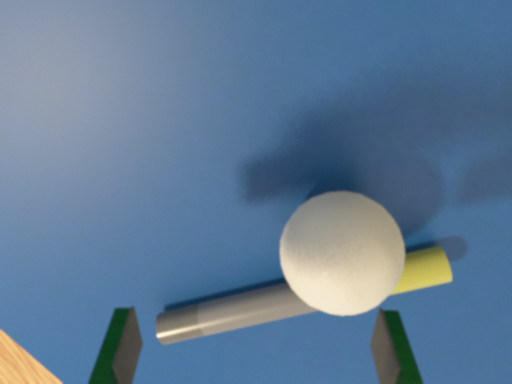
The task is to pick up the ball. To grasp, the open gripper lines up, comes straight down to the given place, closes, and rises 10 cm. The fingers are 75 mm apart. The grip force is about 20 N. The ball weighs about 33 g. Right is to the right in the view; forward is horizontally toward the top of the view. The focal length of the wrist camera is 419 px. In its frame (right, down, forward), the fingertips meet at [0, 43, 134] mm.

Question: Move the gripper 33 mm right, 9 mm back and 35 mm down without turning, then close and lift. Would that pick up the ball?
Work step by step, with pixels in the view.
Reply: Open fingertips: [246, 267] and [433, 268]
Their height above the table: 24 mm
Way in: clear.
The fingers overlap it by 23 mm from their tips.
Width at the pads: 46 mm
Once gripped, the pads press on it head-on.
Weight: about 33 g
Center of mass: [340, 251], 8 mm horizontally from the middle of where it's gripped
The pads can hold that.
Answer: Yes.
